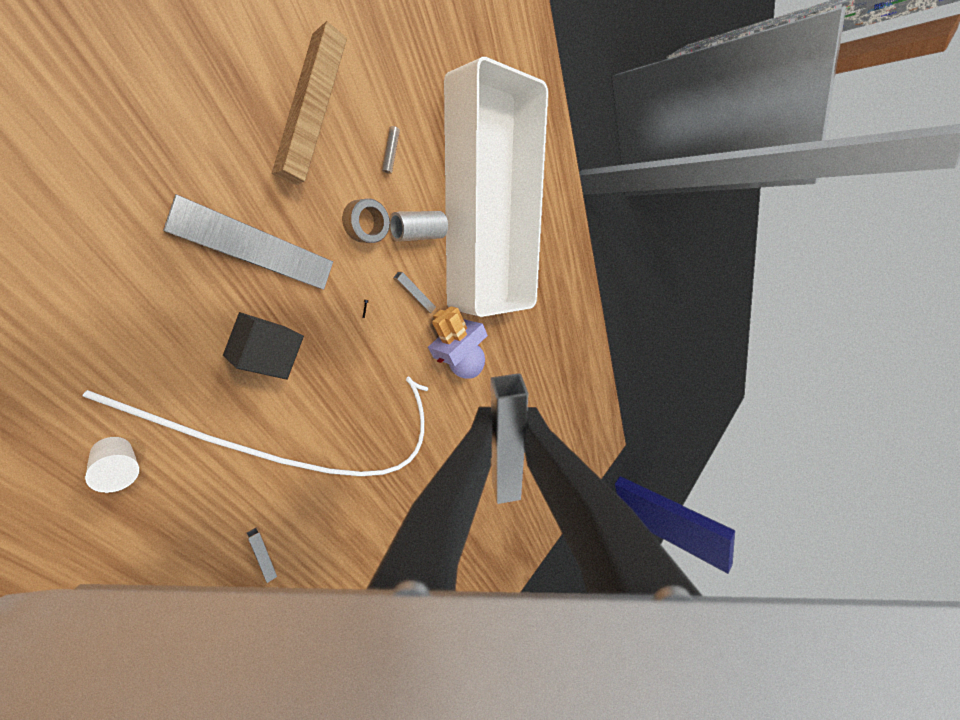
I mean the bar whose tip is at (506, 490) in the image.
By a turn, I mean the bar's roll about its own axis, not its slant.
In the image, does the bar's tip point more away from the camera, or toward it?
away
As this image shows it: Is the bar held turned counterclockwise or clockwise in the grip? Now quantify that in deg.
counterclockwise, 11.1 degrees
